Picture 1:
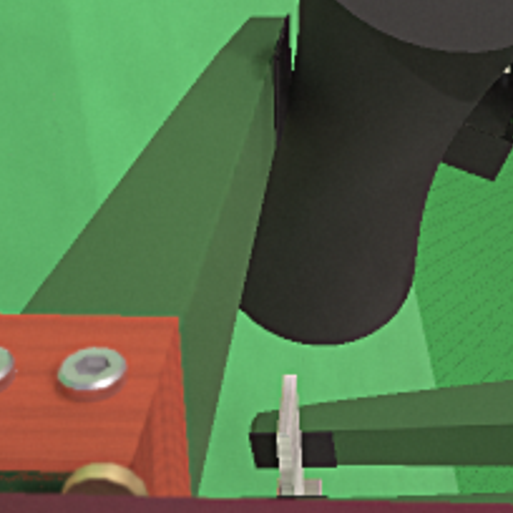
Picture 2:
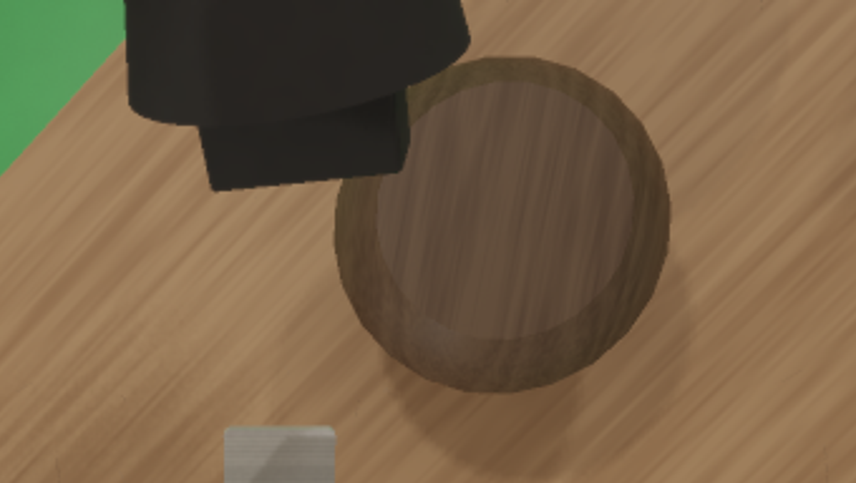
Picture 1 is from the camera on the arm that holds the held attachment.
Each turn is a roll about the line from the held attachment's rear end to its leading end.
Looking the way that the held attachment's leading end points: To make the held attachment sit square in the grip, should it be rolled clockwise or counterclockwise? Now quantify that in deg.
13 degrees counterclockwise

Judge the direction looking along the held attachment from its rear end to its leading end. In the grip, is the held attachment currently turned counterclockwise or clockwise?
clockwise

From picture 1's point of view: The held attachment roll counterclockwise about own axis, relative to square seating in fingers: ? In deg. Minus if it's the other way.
-13
